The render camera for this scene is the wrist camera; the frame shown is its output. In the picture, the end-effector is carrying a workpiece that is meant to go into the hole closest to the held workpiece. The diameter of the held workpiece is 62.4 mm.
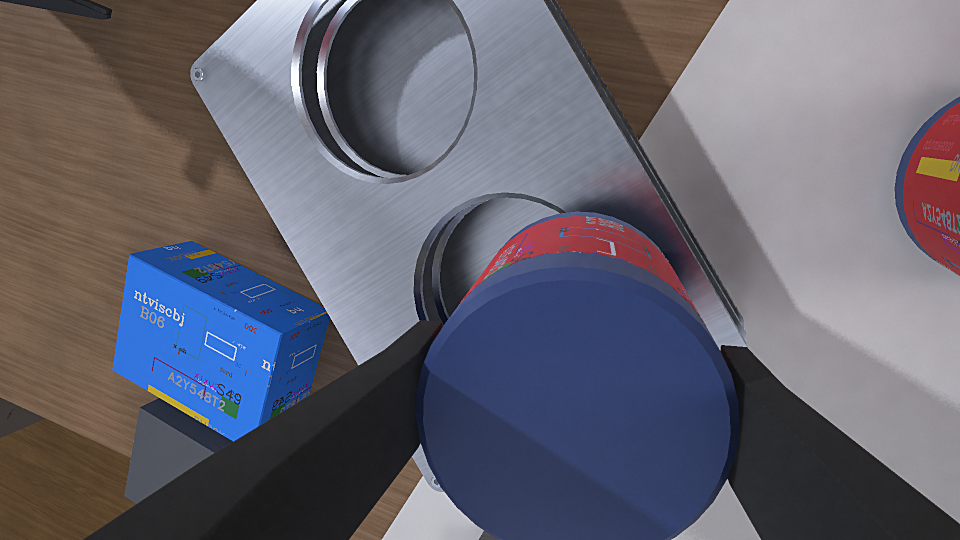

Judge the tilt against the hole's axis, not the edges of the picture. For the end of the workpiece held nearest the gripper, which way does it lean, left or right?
right

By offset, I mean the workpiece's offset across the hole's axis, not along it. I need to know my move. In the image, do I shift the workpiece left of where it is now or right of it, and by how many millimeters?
Left of it, 29.5 mm

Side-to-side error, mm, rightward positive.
29.5 mm

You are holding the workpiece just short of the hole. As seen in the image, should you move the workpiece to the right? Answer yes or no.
No

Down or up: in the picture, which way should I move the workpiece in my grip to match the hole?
down
